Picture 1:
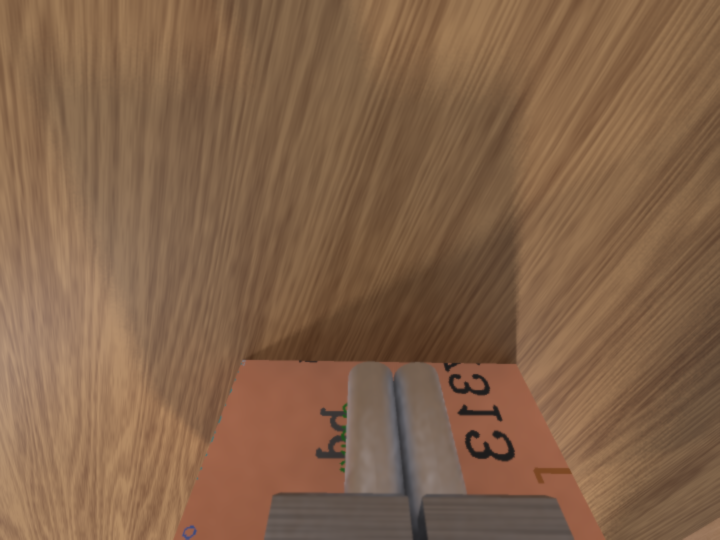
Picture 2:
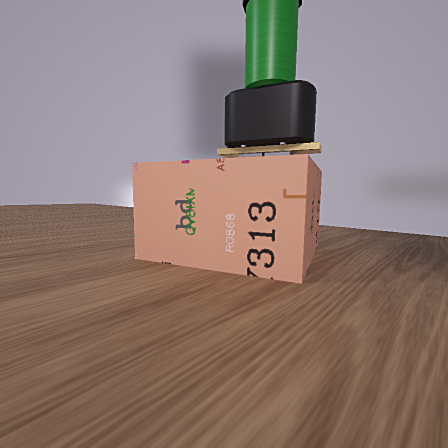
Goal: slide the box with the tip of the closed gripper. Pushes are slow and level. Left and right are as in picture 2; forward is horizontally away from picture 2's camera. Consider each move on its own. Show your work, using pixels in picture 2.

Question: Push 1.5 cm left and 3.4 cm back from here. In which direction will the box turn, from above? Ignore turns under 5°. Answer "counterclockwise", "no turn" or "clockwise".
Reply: Center of mass: (238, 210)
Path: (265, 205) to (253, 207)
Looking along the push, its line passes 0.1 cm left of the center of mass.
That leaves almost no lever to turn it.
Answer: no turn

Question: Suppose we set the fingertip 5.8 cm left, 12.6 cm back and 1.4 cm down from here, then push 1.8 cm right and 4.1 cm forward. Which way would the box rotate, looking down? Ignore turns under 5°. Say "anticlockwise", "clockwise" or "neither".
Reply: Center of mass: (238, 210)
Path: (181, 250) to (222, 235)
The line of the push goes through the center of mass.
That leaves almost no lever to turn it.
Answer: neither

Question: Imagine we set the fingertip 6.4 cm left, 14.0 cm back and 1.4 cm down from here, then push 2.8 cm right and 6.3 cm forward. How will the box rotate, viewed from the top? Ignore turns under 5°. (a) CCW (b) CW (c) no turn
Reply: Center of mass: (238, 210)
Path: (158, 258) to (228, 233)
The line of the push goes through the center of mass.
That leaves almost no lever to turn it.
Answer: c
